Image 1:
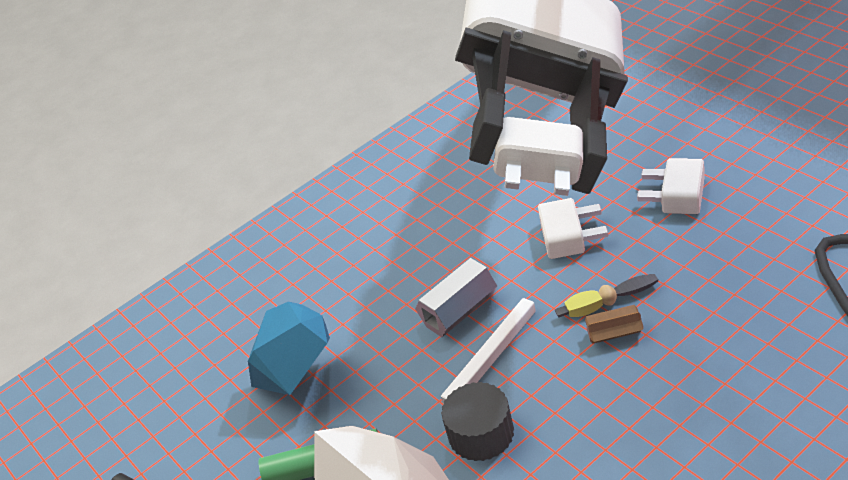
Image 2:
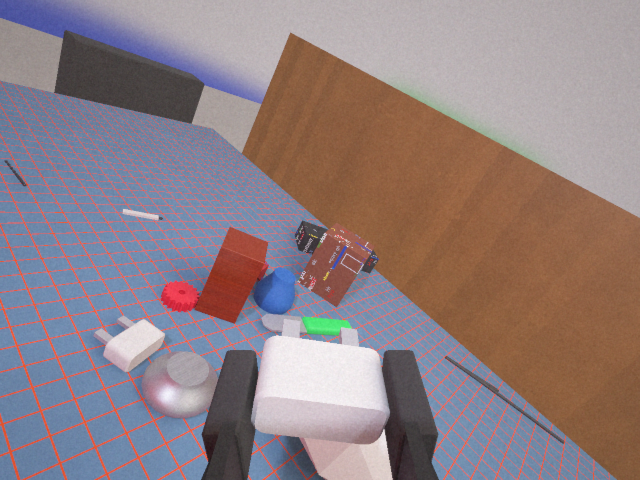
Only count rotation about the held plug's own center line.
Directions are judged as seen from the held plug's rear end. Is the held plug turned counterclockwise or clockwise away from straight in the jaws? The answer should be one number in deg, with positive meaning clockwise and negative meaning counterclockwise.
11
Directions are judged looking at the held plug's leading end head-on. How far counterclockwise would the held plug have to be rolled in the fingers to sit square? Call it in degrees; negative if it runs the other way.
-11
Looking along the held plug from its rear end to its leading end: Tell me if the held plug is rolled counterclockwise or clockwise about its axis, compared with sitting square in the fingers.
Clockwise
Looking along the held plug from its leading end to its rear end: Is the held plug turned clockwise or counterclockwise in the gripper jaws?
Counterclockwise
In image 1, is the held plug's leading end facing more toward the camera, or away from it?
Toward
